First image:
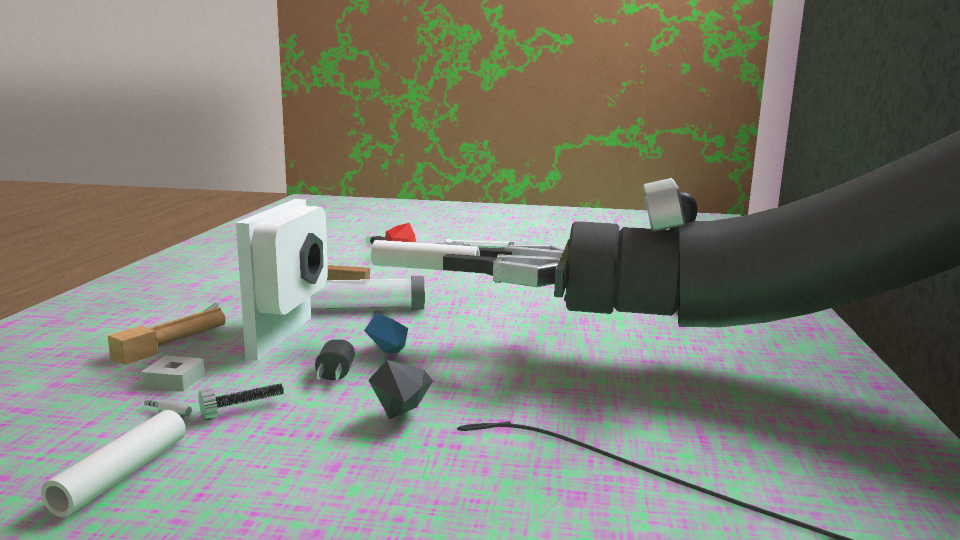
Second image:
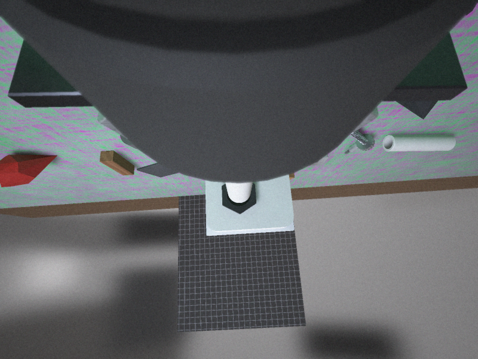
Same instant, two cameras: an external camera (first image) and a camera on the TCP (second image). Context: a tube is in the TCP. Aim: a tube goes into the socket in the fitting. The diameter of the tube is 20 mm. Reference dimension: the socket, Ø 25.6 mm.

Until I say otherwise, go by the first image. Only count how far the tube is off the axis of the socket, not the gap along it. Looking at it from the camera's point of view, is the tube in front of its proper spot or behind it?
front

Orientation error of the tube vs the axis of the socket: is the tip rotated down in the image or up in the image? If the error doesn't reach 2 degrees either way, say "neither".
neither

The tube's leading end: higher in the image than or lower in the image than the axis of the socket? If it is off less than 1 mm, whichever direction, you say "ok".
Higher
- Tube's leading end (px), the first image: (375, 252)
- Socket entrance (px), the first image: (314, 259)
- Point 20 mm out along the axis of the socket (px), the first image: (338, 260)
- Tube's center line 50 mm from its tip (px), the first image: (437, 257)
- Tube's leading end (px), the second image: (239, 191)
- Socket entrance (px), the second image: (238, 194)
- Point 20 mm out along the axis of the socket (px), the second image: (238, 190)
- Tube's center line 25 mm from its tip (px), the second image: (239, 184)
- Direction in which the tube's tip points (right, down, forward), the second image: [0.00, 0.27, 0.96]
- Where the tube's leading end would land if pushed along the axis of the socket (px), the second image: (239, 202)
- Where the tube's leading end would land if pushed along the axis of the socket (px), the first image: (313, 248)

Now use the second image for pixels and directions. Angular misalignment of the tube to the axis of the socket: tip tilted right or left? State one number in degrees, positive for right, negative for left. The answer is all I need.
0

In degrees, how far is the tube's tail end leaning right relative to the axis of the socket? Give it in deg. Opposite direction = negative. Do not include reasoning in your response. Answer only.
0

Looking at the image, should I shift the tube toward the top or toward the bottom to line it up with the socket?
Shift it toward the top of the image.

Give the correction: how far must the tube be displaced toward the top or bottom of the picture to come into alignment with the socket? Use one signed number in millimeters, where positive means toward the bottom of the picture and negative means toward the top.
-8.6 mm
